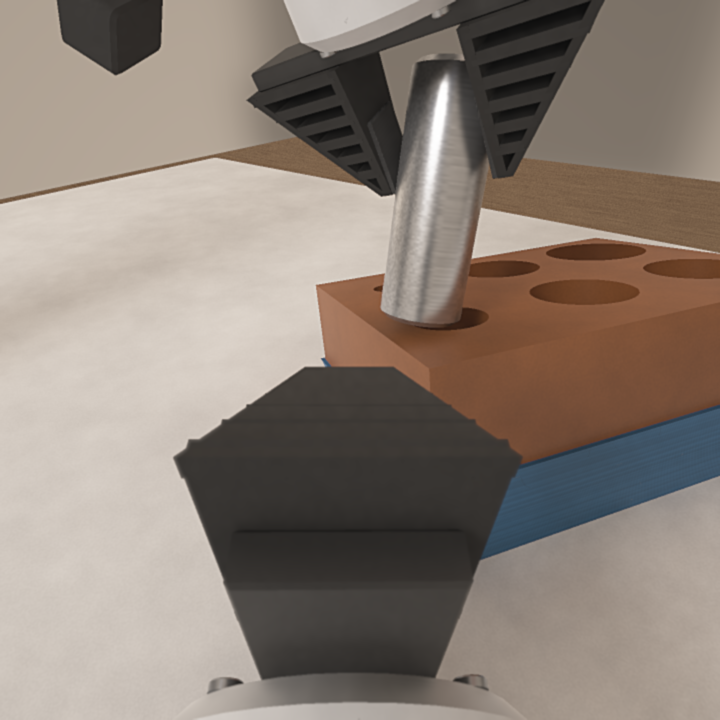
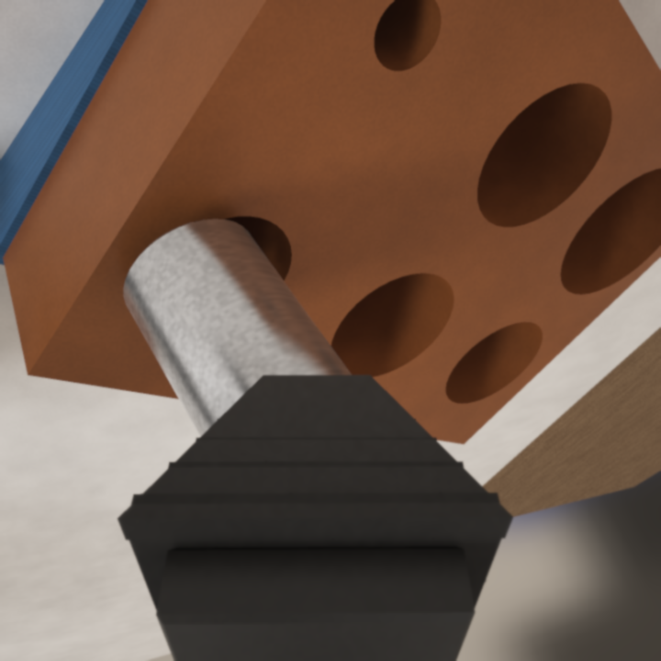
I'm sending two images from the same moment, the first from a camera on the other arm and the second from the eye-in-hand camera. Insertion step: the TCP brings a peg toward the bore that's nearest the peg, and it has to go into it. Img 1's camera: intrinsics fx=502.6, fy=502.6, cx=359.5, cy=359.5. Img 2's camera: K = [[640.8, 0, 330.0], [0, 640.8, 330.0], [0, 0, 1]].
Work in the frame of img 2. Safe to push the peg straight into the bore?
Not yet. Swing the peg's tail end 4.8 deg to the left and 11.2 deg nearer to the camera, pivoting on its tip. Move the peg 8.1 mm to the right and 9.8 mm further from the camera. Then slide it straight in.
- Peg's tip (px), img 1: (419, 317)
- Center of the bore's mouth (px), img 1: (448, 317)
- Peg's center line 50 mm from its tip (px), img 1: (441, 176)
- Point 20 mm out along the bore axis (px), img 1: (446, 266)
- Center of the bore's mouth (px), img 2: (231, 271)
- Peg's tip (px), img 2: (187, 266)
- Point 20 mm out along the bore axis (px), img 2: (263, 329)
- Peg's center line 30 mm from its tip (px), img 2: (255, 373)
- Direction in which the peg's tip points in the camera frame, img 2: [-0.54, -0.73, 0.42]
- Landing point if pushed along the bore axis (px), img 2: (183, 258)
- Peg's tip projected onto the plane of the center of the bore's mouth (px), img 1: (419, 324)
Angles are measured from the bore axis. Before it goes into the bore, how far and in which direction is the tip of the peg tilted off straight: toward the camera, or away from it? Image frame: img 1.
3.0° toward the camera
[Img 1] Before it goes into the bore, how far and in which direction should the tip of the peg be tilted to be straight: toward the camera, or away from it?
3.0° away from the camera
